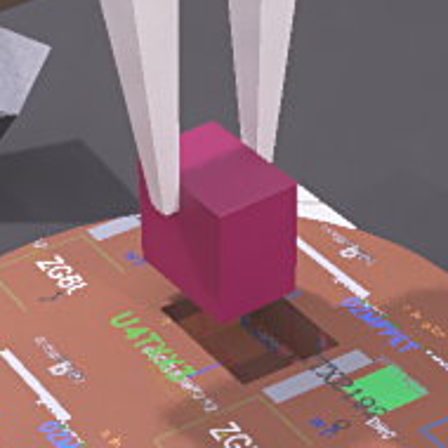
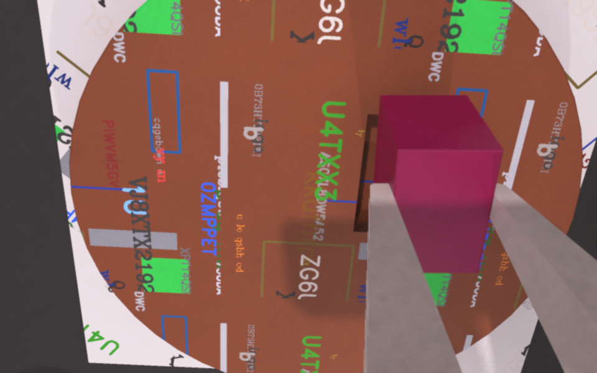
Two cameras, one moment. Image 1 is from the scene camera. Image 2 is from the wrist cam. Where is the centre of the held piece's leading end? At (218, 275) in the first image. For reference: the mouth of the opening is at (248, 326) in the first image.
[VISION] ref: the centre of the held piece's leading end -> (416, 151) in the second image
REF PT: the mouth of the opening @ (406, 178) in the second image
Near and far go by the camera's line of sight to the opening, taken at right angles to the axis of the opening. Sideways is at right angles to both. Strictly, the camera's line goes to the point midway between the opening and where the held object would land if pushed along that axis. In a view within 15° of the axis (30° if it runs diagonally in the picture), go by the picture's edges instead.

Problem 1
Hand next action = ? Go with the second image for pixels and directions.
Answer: Tilt the held piece's back end 3° toward the viewer, pivoting on its leading end. Roll it 4° clockwise, as seen from its back end. Shift the held piece 0.5 cm to the left and 1.0 cm away from the viewer. Then guide it straight in.
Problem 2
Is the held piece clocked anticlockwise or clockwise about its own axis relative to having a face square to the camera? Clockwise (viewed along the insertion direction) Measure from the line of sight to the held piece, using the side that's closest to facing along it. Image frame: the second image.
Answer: Clockwise
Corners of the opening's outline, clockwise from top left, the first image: (159, 308), (252, 271), (340, 344), (243, 385)
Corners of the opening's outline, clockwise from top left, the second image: (367, 114), (465, 119), (441, 236), (353, 231)
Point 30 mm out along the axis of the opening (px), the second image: (428, 237)
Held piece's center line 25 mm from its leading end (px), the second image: (436, 205)
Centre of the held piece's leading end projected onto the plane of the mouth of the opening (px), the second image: (411, 140)
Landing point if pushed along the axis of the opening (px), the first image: (219, 303)
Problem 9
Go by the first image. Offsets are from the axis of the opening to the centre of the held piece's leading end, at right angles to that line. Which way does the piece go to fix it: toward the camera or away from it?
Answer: Toward the camera, 9 mm.
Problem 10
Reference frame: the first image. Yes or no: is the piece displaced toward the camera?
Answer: No
